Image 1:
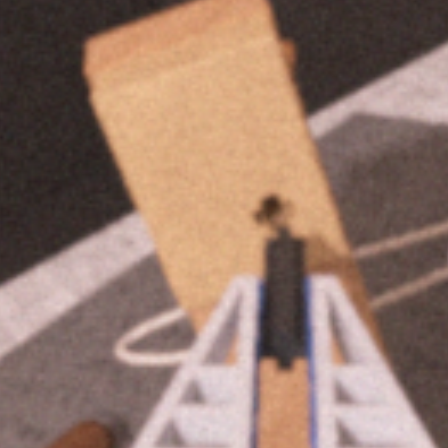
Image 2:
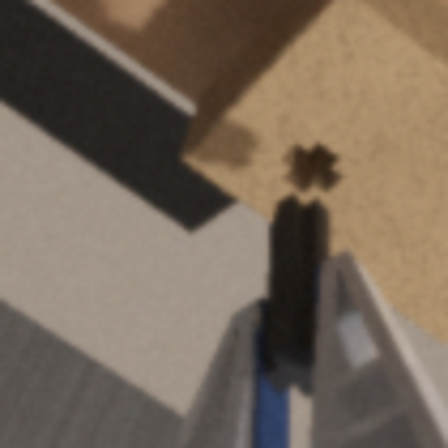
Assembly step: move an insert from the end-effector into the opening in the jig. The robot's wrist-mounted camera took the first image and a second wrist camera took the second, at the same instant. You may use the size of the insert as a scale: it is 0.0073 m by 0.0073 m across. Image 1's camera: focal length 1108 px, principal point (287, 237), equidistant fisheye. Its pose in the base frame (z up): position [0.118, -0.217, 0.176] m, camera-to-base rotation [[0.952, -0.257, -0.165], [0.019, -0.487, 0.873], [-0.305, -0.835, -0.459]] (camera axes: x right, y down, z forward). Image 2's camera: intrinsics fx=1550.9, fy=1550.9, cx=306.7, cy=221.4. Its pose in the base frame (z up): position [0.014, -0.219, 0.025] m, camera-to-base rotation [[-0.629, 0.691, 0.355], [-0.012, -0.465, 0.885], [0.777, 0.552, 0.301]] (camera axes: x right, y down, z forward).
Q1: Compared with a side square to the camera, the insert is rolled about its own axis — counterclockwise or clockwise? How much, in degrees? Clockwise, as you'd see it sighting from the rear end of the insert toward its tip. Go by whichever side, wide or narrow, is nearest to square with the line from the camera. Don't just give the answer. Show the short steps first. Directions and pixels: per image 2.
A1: Across its tip, its midline runs from (276, 232) to (323, 204)
Square to the camera, that would run from (271, 218) to (328, 218)
So it's rolled about 34° counterclockwise
Answer: 34° counterclockwise
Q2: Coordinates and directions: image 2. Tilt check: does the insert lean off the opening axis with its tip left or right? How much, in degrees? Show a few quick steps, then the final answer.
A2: Tip at (299, 218)
30 mm back along its center line: (298, 348)
If it were straight, that would be at (273, 372)
The difference has a component of 21.0 px right
At about 8.98 px/mm, that's 21.0 / 8.98 = 2.3 mm
Its rear end leans asin(2.3 / 30) = 4° that way, so its tip points left
Answer: 4° left
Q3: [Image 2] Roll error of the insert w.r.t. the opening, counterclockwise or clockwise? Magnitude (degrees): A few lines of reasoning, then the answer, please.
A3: Across its tip, its midline runs from (276, 232) to (323, 204)
Matched to the opening, that would run from (282, 237) to (317, 199)
So it's rolled about 18° clockwise
Answer: 18° clockwise
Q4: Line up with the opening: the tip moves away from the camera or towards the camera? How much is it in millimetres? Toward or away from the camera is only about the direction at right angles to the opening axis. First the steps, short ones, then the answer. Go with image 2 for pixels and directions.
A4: Image 2: tip at (299, 218), opening at (310, 168)
Image 1: tip at (284, 243), opening at (275, 214)
Let g be the gap along the axis, d the offset away from image 2's camera, and s the offset to the right in image 2
s ≈ -0.3 mm
In image 2 it looks 6.5 mm out along the axis: 0.56 g + 0.83 d = 6.5
In image 1 it looks 5.5 mm out along the axis: 0.44 g - 0.48 d - 0.76 s = 5.5
Solving: g = 11.8 mm, d = -0.1 mm
Answer: 0.1 mm away
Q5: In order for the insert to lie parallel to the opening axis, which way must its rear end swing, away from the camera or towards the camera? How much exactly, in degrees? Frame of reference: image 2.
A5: 7° away
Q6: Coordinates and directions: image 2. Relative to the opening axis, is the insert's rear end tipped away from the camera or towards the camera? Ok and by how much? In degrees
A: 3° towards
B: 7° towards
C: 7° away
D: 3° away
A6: B
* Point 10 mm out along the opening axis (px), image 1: (282, 237)
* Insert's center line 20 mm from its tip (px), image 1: (284, 302)
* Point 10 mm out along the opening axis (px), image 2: (303, 211)
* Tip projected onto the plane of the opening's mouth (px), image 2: (308, 167)
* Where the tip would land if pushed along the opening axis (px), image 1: (275, 216)
